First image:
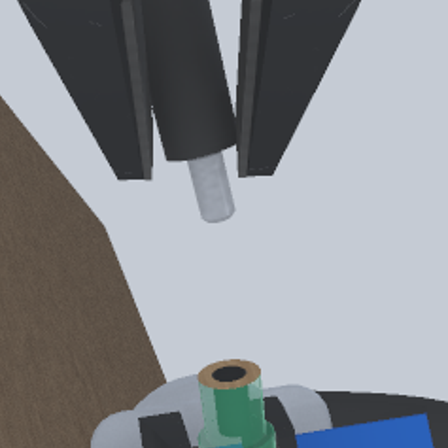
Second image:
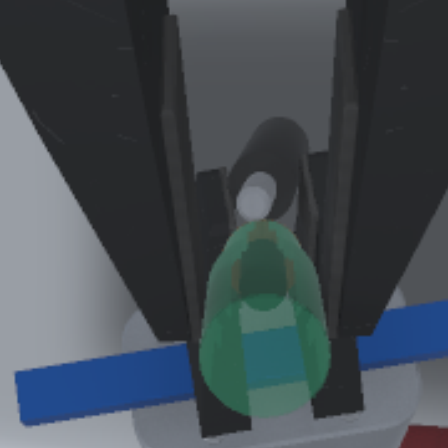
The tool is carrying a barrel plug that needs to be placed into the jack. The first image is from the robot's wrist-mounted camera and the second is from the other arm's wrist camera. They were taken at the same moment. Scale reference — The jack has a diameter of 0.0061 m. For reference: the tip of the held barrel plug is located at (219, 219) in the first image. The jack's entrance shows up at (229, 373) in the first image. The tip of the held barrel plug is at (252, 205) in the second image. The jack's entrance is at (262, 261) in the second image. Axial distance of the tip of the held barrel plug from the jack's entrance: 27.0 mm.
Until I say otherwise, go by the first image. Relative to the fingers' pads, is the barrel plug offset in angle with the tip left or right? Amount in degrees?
13° right
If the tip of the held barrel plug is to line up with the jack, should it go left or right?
left
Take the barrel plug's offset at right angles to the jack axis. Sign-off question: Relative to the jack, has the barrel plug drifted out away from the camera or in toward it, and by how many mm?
Out away from the camera, 1 mm
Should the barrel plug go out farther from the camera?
No
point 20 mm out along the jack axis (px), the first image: (216, 263)
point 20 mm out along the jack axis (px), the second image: (261, 221)
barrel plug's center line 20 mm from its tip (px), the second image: (267, 175)
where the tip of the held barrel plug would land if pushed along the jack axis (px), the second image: (252, 256)
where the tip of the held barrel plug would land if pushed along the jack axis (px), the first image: (236, 371)
